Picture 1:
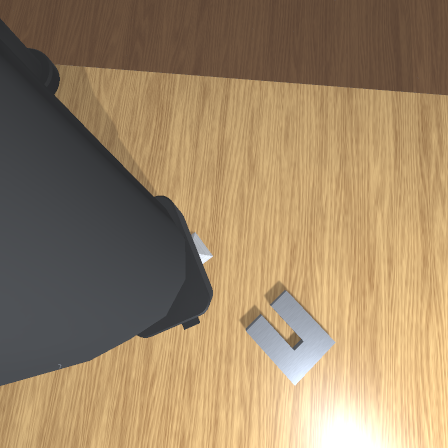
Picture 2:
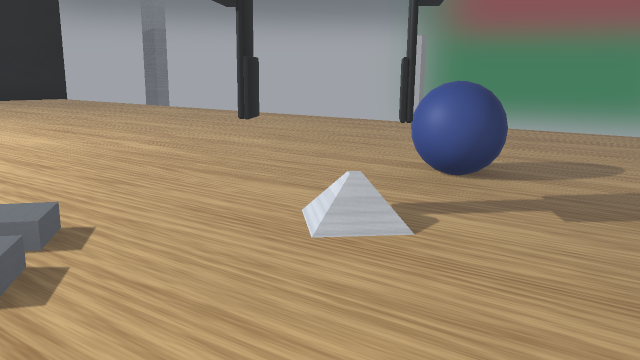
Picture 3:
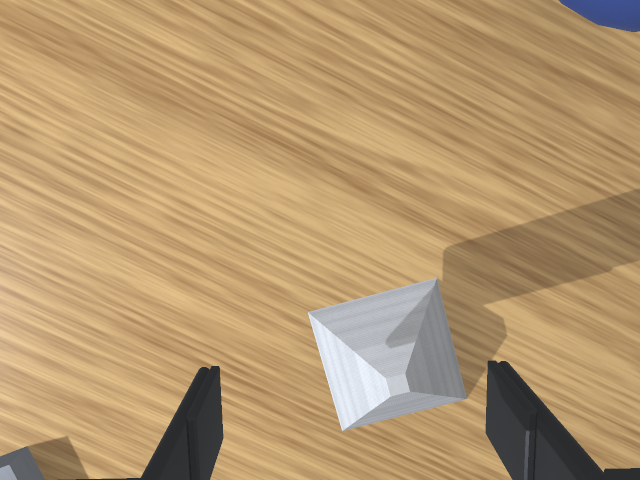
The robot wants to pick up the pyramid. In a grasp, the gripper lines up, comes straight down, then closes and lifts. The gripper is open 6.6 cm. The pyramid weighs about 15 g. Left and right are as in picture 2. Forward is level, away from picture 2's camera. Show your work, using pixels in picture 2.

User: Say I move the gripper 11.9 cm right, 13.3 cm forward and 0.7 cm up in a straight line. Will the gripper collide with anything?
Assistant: Path of the gripper's tip: [325, 119] to [491, 96]
Height above the table: 4.5 cm to 5.2 cm
After 15.2 cm, a finger hits the ball at [424, 97].
Answer: Yes.
